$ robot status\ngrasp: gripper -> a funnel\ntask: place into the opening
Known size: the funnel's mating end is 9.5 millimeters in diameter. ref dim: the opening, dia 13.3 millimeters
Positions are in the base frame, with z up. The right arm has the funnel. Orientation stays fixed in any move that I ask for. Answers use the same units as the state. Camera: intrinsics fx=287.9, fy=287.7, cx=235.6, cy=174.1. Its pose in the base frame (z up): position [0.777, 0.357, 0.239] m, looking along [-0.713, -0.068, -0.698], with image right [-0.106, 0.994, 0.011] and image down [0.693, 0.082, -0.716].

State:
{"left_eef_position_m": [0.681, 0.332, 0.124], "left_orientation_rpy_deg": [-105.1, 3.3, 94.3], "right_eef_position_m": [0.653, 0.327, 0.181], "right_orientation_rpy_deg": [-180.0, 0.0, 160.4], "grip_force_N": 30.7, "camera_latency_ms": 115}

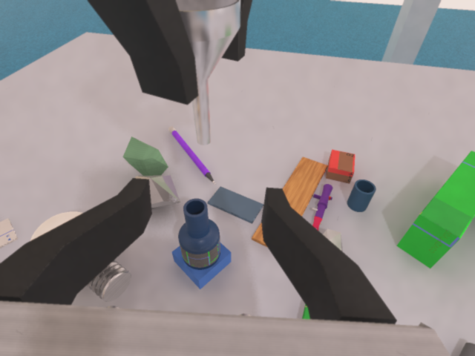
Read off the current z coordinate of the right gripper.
0.181 m
